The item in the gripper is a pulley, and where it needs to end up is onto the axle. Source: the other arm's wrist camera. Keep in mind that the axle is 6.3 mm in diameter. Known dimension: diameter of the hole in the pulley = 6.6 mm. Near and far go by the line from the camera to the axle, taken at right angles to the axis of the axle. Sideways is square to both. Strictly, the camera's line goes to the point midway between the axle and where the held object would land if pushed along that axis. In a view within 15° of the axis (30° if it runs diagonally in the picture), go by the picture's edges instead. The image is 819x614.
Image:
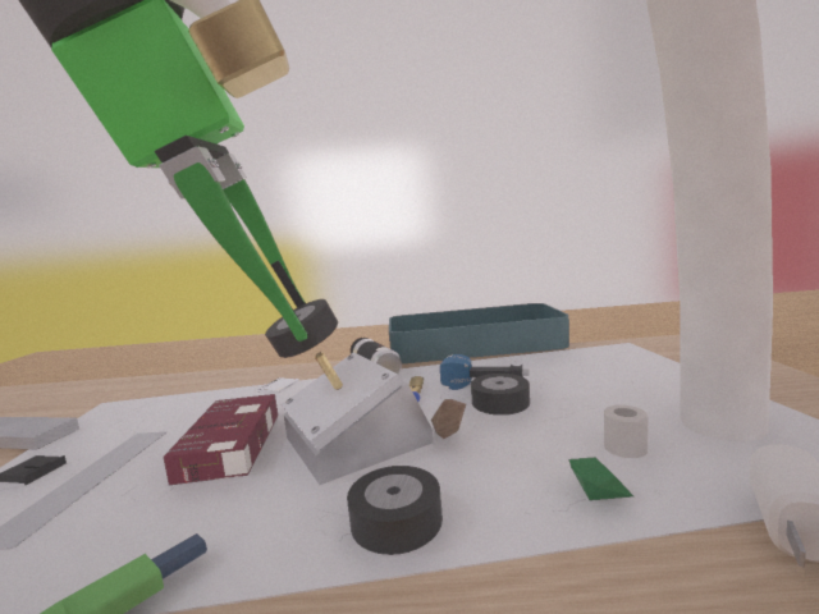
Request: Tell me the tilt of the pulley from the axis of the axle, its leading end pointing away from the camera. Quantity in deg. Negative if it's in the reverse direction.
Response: 0
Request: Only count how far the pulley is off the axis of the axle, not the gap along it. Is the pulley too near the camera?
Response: No
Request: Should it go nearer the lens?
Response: Yes
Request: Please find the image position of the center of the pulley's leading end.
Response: (309, 338)
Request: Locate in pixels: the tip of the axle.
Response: (318, 353)
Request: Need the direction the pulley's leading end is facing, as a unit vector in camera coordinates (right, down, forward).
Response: [0.42, 0.84, 0.35]
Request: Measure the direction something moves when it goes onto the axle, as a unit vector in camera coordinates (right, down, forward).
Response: [0.42, 0.84, 0.35]
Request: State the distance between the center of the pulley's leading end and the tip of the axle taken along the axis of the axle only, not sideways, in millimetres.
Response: 7.2 mm
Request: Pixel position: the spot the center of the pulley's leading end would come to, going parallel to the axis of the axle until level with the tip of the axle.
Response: (314, 347)
